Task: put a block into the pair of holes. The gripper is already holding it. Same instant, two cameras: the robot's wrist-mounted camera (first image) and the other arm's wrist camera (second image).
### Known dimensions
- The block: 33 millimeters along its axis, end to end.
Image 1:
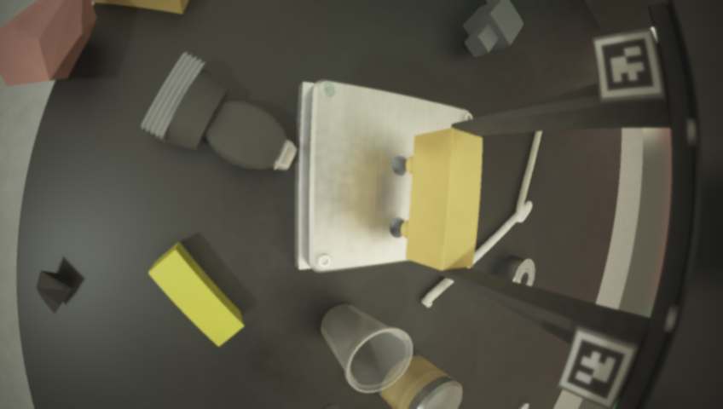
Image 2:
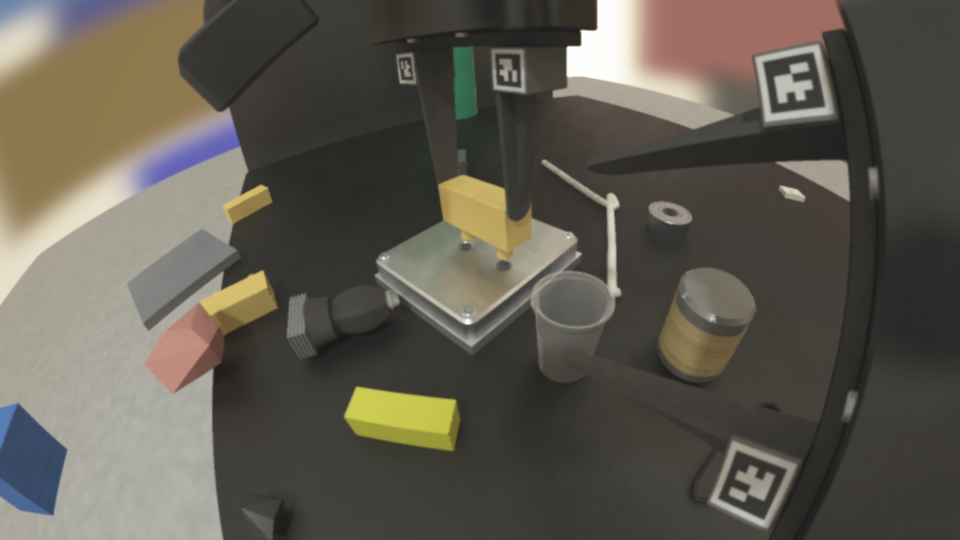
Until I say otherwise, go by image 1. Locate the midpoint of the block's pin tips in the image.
(410,197)
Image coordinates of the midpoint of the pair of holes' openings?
(399,196)
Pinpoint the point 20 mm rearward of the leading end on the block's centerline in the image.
(441,199)
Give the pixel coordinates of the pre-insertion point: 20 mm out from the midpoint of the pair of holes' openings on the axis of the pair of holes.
(428,199)
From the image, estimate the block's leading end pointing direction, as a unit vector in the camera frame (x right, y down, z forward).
[-0.48, -0.05, 0.88]
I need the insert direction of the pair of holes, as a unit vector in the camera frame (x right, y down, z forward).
[-0.47, -0.08, 0.88]
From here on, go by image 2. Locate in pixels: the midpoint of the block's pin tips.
(486,245)
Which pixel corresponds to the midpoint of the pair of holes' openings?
(483,255)
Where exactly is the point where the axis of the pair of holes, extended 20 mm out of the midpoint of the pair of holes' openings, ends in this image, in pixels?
(481,223)
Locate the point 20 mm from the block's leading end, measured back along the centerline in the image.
(483,213)
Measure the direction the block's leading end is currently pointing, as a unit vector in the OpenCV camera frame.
[0.08, 0.81, 0.58]
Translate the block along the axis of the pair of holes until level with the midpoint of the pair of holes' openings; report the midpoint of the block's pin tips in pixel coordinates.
(486,253)
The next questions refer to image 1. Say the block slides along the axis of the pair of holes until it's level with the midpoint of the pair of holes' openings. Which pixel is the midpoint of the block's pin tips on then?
(404,196)
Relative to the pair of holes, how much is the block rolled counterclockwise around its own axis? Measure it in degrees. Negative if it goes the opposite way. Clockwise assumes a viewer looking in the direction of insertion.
-4
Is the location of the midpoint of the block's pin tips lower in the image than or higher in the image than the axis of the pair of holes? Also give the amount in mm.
0.3 mm higher
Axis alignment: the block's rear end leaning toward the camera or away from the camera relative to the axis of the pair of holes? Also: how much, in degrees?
0°
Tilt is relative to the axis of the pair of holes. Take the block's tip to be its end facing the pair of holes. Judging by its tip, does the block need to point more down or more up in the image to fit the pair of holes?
up
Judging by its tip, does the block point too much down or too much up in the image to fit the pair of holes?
down
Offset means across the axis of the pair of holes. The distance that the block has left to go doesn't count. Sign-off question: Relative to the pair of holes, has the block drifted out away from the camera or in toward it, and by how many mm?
Out away from the camera, 2.7 mm
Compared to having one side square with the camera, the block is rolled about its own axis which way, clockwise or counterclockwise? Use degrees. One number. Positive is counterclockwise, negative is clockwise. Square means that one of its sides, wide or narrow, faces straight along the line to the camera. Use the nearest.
-2
